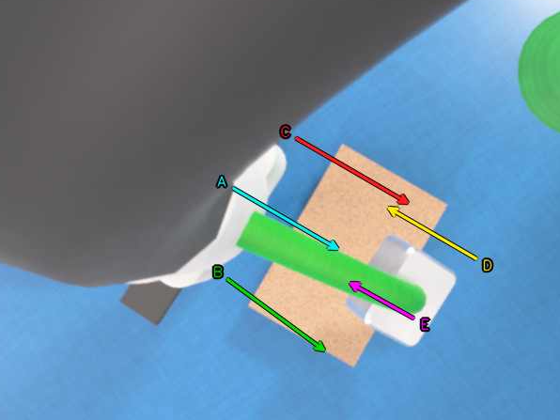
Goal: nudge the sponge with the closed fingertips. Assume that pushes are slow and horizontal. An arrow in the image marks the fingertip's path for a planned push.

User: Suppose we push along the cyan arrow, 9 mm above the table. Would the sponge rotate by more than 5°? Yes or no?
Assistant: No

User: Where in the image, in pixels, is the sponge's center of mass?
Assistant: (348, 254)

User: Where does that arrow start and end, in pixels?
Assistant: From (233, 188) to (337, 248)
